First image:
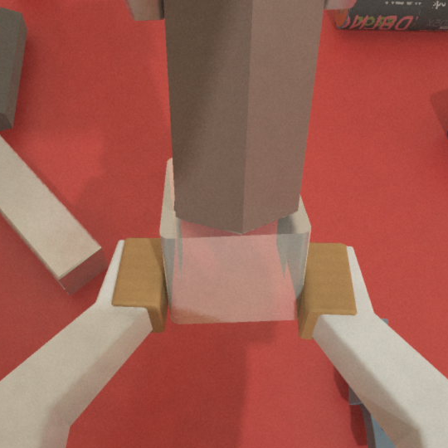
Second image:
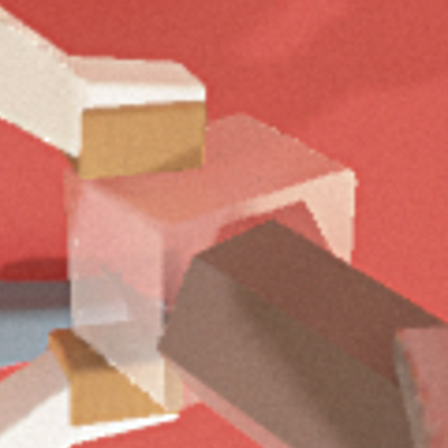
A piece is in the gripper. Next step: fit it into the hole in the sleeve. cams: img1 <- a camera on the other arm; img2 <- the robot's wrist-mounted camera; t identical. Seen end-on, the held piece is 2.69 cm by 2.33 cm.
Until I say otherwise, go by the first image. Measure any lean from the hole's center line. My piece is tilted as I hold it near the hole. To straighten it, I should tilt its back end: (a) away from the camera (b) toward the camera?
b

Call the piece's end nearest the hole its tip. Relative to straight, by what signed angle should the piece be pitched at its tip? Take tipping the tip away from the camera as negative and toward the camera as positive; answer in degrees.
-4°

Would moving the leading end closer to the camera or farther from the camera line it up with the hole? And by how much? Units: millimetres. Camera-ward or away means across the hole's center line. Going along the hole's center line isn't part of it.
6.1 mm farther

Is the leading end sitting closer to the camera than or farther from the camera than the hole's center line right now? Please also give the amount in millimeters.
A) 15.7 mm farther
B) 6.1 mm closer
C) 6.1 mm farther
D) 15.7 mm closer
B

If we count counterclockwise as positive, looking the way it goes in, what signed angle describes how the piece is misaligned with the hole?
4°

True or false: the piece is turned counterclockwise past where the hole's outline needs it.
True

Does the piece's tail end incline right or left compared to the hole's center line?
Right

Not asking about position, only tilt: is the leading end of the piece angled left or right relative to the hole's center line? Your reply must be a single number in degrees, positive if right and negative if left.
-2
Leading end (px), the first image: (232, 202)
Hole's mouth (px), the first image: (230, 190)
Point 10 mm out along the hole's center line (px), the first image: (230, 147)
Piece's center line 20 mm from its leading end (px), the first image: (235, 103)
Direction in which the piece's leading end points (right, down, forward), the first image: [0.01, 0.82, 0.57]
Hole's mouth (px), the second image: (261, 290)
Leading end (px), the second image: (229, 306)
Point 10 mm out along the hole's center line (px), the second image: (307, 321)
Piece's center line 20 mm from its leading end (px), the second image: (332, 374)
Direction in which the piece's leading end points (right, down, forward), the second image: [-0.58, -0.50, 0.64]
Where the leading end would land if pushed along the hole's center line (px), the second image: (225, 303)
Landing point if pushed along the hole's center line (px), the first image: (232, 205)
